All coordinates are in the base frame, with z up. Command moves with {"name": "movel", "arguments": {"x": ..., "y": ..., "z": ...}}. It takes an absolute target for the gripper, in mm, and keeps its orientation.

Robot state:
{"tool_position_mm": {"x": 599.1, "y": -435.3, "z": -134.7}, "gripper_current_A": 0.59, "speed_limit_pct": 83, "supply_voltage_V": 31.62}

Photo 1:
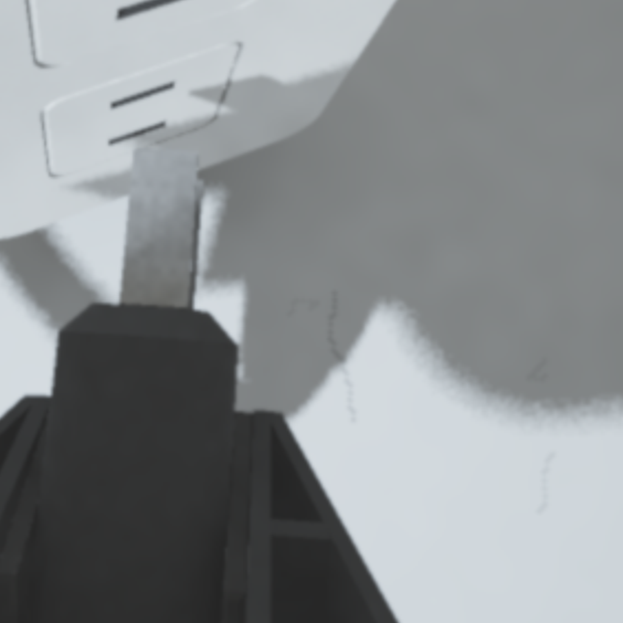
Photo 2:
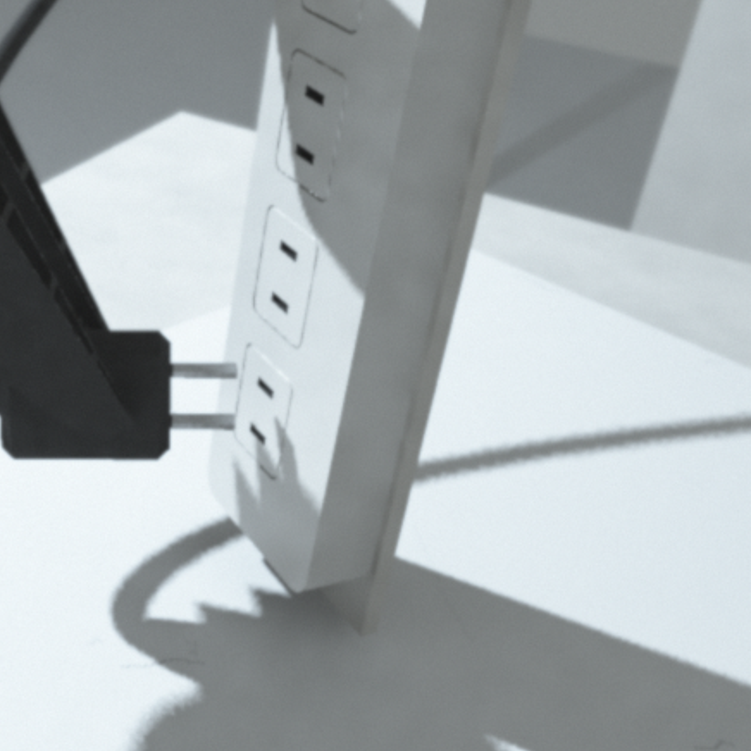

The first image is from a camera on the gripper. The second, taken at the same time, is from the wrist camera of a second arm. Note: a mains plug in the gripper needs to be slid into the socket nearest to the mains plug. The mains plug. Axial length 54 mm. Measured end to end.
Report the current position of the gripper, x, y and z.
{"x": 599.1, "y": -435.3, "z": -134.7}
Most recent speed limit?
83%
